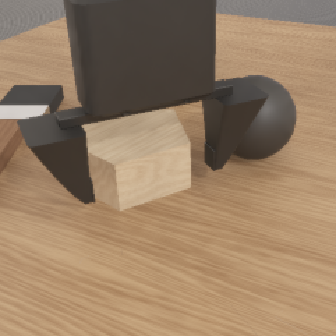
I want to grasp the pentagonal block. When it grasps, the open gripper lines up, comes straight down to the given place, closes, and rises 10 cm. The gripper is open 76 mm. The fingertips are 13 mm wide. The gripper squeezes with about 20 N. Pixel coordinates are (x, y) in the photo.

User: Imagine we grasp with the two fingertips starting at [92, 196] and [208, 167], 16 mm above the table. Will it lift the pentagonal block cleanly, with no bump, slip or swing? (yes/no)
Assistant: yes
